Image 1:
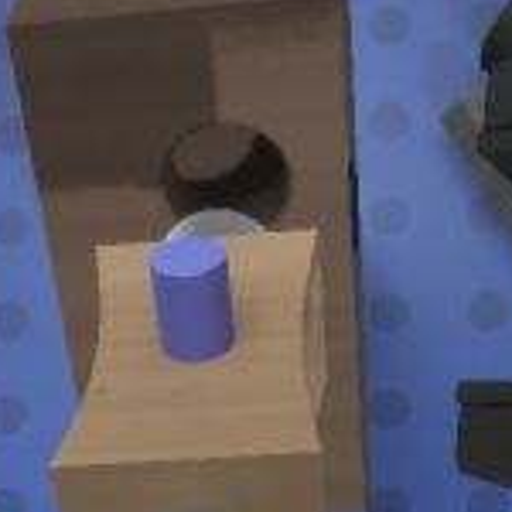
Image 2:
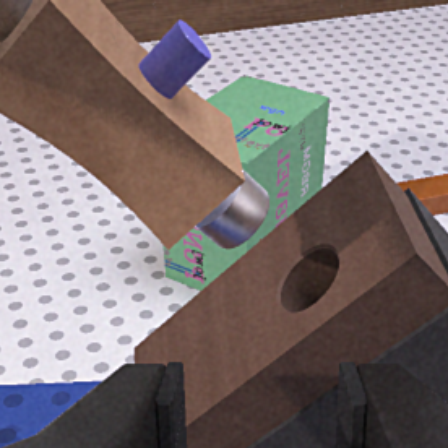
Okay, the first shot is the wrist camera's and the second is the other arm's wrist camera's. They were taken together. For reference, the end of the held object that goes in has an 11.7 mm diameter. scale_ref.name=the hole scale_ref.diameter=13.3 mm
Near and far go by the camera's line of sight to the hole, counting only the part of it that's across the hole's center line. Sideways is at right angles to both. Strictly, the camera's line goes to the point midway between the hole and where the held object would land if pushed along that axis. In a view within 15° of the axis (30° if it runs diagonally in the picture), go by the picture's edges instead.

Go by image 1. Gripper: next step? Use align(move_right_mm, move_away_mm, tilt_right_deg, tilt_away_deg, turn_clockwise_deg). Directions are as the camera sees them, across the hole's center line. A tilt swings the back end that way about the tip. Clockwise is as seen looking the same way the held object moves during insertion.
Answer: align(0.0, 0.4, 0, 0, 0)
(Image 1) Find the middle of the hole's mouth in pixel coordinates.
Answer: (226, 186)
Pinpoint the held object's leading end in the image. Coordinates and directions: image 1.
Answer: (219, 261)
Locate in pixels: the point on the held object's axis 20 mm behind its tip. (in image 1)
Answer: (209, 374)
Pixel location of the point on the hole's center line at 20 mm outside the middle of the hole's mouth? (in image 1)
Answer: (217, 281)
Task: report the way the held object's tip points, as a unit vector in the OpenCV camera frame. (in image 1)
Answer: [0.07, -0.64, 0.76]
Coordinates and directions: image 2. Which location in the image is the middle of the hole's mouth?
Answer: (307, 278)
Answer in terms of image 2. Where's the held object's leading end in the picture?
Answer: (244, 220)
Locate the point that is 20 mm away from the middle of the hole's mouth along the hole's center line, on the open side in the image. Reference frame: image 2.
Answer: (228, 209)
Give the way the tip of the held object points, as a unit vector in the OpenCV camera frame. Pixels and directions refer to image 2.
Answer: [0.66, 0.46, 0.59]
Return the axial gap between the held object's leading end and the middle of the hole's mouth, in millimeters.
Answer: 16.8
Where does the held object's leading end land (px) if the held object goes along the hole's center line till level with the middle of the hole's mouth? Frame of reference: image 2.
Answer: (308, 277)
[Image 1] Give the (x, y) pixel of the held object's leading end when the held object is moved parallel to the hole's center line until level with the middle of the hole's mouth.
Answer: (226, 182)
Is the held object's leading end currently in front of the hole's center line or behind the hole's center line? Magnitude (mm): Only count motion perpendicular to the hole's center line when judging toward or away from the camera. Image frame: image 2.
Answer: 0.2 mm in front
